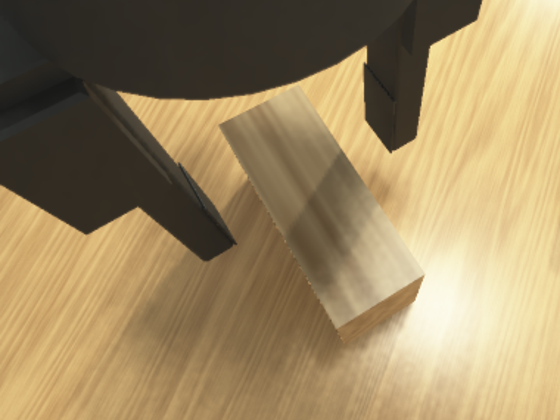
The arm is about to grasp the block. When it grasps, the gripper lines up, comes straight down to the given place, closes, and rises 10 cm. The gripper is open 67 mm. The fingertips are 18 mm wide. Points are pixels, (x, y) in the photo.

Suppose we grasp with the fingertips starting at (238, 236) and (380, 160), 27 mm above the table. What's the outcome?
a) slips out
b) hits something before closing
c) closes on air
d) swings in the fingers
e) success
e
